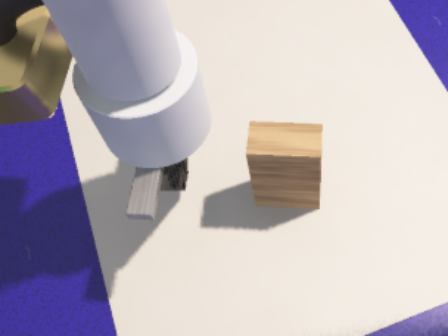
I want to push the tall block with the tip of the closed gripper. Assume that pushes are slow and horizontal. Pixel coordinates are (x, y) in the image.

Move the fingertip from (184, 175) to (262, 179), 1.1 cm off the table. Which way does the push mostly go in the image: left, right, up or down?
right

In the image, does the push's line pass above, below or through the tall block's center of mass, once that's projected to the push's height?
Through it

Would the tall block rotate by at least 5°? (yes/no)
no
